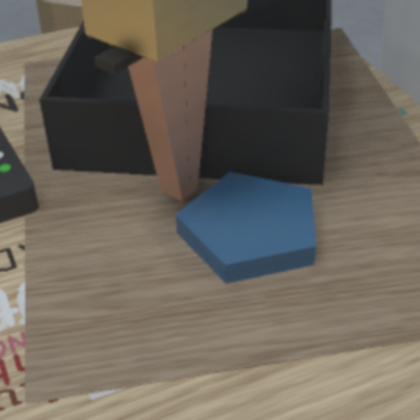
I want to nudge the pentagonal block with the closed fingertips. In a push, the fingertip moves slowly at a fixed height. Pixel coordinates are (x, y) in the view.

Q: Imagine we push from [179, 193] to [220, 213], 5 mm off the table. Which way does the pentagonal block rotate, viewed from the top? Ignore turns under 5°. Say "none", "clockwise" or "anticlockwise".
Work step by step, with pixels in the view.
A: In the view, it goes mostly right.
The center of mass is at [251, 224].
The push's line passes through the center of mass.
Pushing right, through the center of mass, slides it with almost no turn.
Answer: none
